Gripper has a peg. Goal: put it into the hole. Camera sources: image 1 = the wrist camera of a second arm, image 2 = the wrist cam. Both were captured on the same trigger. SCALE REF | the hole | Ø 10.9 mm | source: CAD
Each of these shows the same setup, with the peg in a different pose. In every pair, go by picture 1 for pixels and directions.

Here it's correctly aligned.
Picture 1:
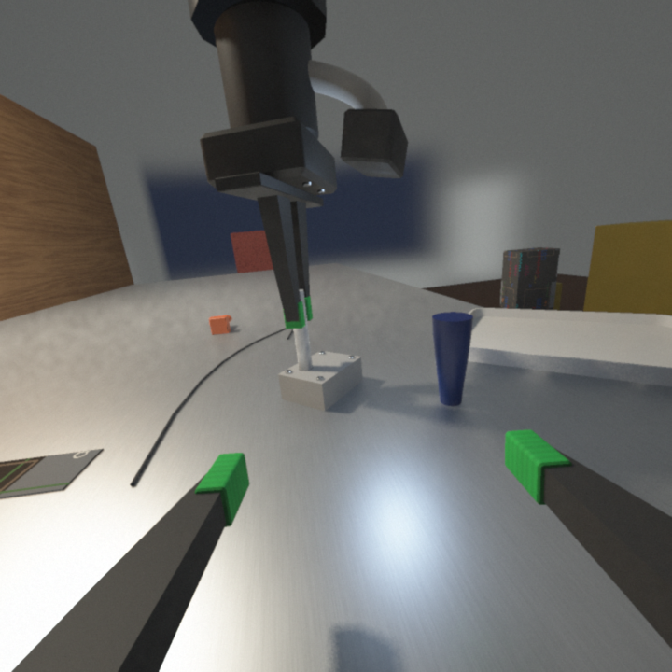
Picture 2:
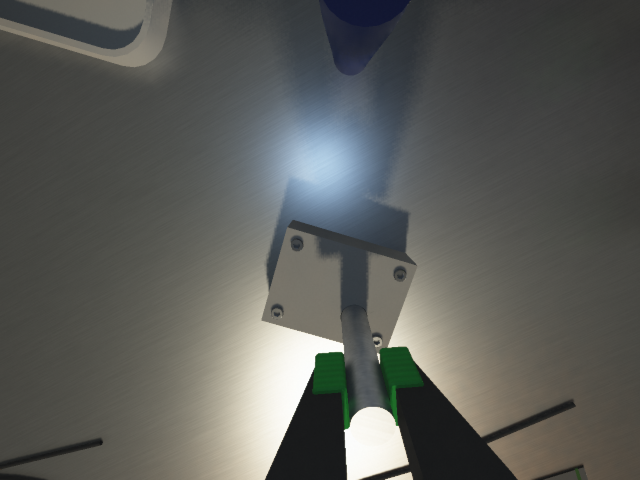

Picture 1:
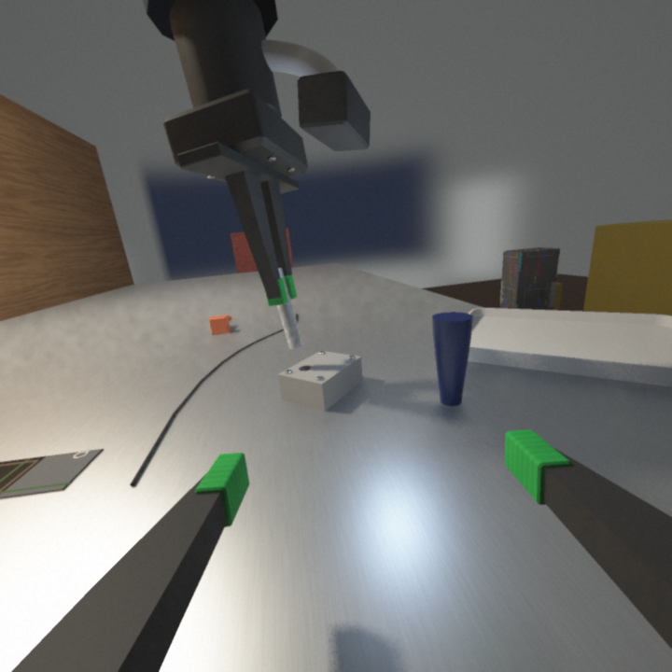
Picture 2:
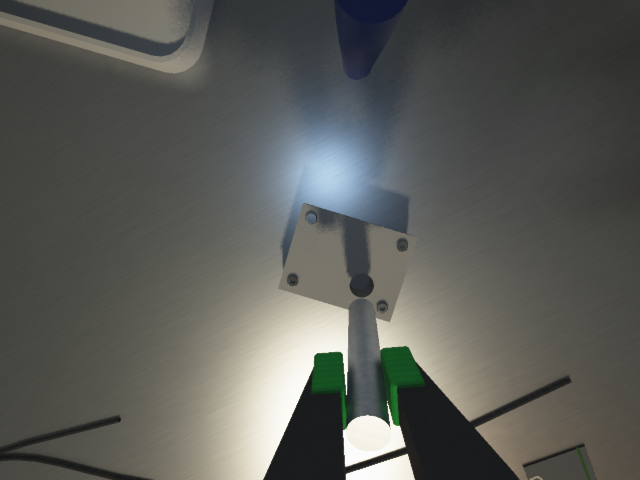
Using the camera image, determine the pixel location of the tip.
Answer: (296, 346)
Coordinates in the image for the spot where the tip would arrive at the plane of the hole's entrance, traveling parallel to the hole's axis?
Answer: (299, 367)
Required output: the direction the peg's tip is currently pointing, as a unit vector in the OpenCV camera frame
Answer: [0.25, 0.95, 0.17]
